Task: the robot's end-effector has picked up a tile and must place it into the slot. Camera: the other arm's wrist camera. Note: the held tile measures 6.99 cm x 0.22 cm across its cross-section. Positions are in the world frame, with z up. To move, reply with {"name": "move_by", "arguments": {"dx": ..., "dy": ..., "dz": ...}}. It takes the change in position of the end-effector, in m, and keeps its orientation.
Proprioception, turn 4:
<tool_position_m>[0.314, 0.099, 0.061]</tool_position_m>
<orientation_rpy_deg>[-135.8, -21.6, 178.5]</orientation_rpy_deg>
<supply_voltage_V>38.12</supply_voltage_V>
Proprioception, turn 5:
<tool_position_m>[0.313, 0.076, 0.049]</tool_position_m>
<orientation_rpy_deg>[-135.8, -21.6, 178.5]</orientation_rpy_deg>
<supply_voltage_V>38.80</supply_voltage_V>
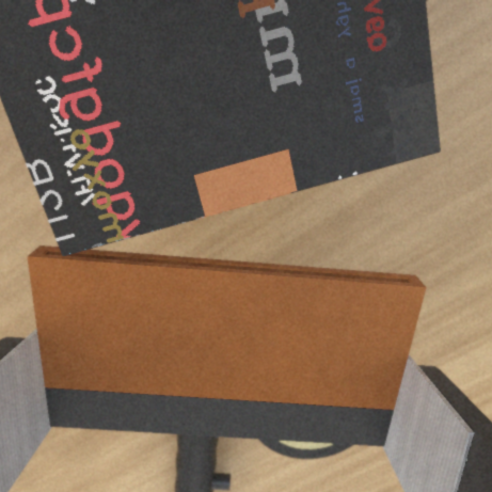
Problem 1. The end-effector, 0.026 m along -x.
{"name": "move_by", "arguments": {"dx": -0.026, "dy": 0.000, "dz": 0.000}}
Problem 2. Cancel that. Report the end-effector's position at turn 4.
[0.314, 0.099, 0.061]
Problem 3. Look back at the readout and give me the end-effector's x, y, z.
[0.313, 0.076, 0.049]
